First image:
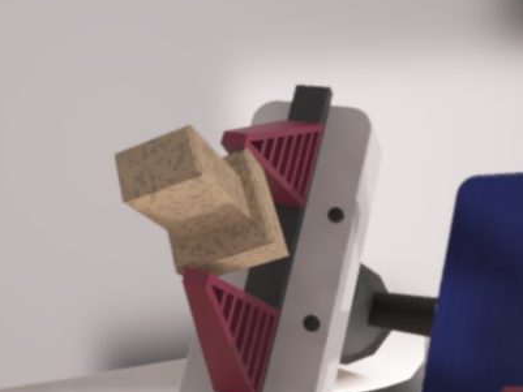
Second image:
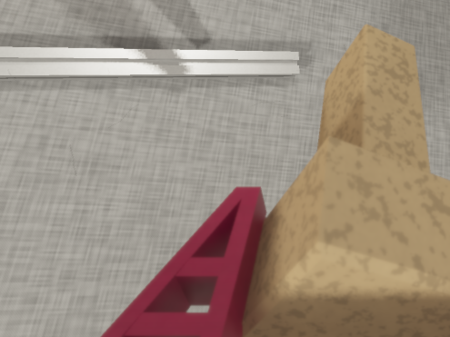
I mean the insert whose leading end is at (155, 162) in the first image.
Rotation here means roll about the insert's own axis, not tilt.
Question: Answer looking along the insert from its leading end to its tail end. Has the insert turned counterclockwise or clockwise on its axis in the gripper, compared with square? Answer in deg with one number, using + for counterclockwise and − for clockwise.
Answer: 30
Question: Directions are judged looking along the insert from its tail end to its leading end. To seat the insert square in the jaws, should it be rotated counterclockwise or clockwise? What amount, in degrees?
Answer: counterclockwise, 30°
